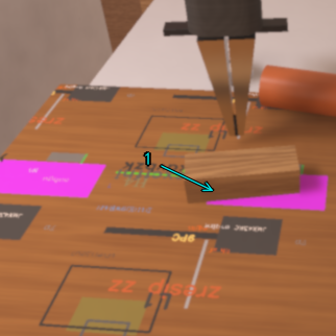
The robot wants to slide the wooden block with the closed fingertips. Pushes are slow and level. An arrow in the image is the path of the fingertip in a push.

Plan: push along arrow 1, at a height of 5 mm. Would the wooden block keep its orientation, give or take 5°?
No
